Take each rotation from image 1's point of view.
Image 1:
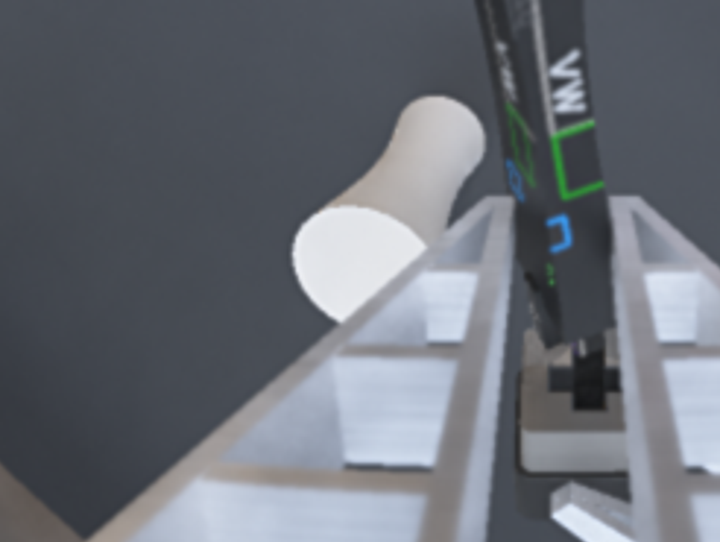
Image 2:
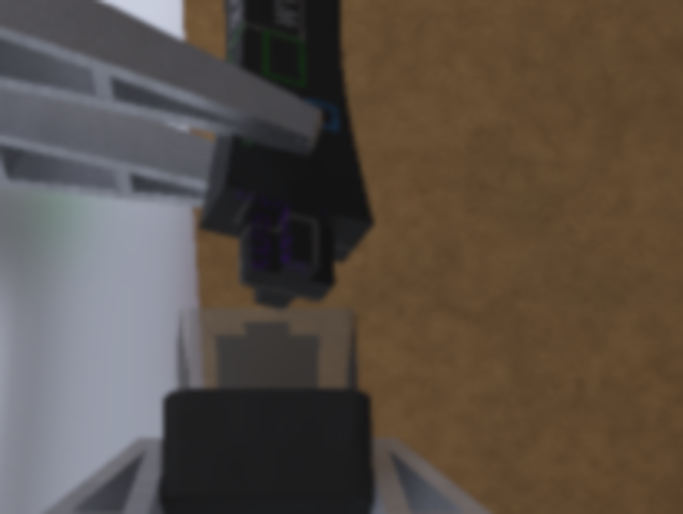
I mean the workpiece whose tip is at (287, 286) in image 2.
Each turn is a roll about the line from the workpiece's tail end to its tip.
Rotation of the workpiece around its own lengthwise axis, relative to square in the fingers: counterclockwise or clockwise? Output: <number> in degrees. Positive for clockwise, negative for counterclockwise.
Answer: -23
